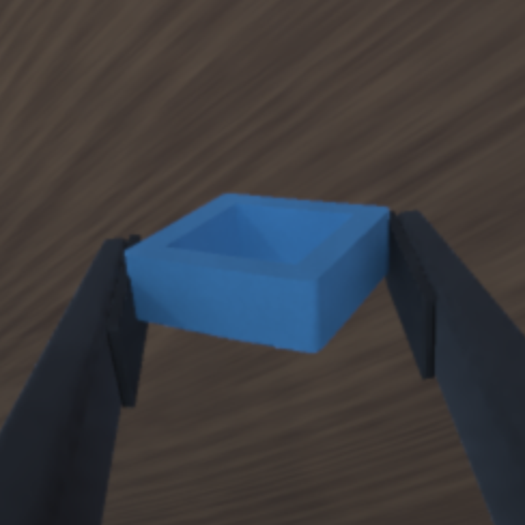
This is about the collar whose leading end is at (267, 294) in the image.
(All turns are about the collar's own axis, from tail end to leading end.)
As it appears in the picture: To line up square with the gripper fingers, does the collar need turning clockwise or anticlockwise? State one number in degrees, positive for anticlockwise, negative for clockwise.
29
